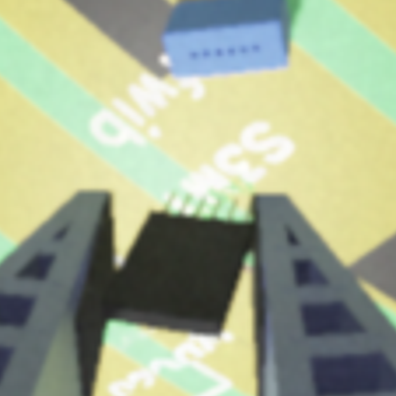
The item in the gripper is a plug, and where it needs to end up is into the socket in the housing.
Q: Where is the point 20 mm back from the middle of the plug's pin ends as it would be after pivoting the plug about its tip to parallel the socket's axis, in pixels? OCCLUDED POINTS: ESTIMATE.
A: (192, 282)
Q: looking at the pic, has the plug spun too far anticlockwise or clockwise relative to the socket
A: clockwise
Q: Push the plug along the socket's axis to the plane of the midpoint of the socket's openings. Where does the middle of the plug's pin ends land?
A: (240, 74)
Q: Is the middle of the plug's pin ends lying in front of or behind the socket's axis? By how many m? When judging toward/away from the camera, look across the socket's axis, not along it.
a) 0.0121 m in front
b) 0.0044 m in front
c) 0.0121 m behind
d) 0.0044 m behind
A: d
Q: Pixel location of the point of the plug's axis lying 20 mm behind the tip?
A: (181, 271)
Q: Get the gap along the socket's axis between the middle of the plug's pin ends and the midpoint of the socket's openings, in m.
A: 0.0394
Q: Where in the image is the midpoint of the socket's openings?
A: (224, 51)
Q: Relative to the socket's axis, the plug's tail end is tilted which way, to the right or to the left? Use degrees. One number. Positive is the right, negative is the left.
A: -6
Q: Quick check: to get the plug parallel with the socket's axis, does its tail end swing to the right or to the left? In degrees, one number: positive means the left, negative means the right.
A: -6
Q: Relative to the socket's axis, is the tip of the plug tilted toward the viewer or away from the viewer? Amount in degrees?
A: 5 degrees away
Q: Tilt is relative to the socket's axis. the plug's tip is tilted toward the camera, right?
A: no
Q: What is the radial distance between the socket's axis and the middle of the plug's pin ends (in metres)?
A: 0.0060
